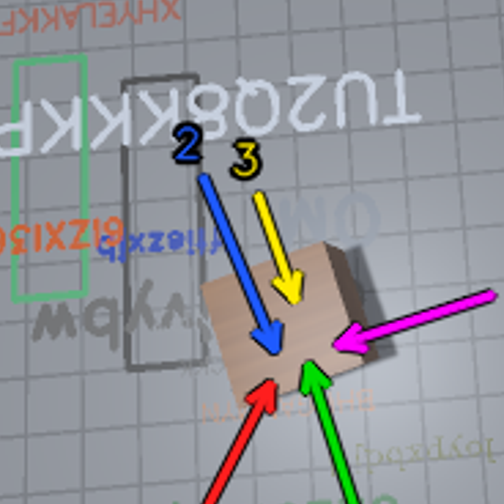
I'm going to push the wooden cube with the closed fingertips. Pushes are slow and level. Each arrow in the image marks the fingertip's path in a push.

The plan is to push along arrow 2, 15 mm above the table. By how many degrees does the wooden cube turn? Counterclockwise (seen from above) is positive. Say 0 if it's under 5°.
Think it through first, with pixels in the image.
The push goes from [203, 178] to [274, 349].
In the image, it goes mostly down.
The center of mass is at [295, 323]. Projected to the push's height, it's at [291, 324].
The push's line passes left of the center of mass.
Pushing down, left of the center of mass, turns it counterclockwise.
Answer: 67
